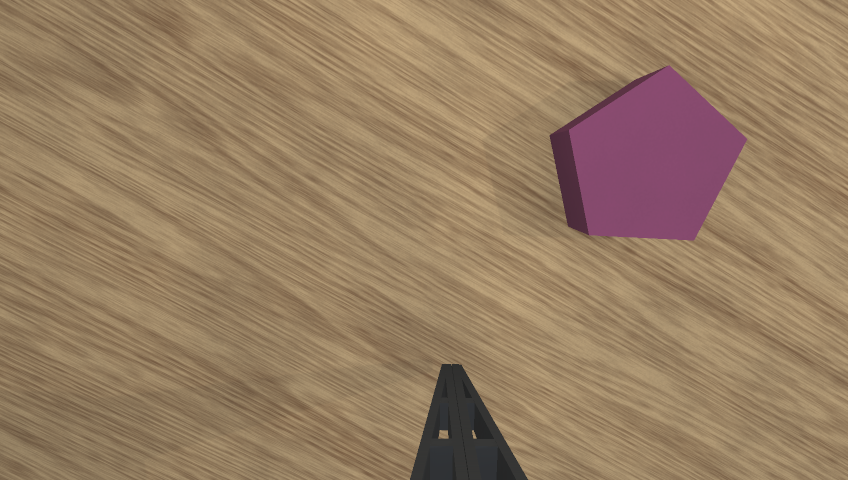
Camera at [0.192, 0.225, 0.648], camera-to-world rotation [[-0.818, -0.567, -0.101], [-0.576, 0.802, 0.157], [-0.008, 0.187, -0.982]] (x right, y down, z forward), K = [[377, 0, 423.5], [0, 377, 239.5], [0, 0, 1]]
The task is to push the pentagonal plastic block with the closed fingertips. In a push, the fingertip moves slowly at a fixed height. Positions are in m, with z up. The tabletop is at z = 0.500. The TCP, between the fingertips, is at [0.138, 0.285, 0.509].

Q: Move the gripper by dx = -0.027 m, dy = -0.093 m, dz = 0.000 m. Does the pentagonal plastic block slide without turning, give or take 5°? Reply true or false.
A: false

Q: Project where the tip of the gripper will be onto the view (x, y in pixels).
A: [656, 222]
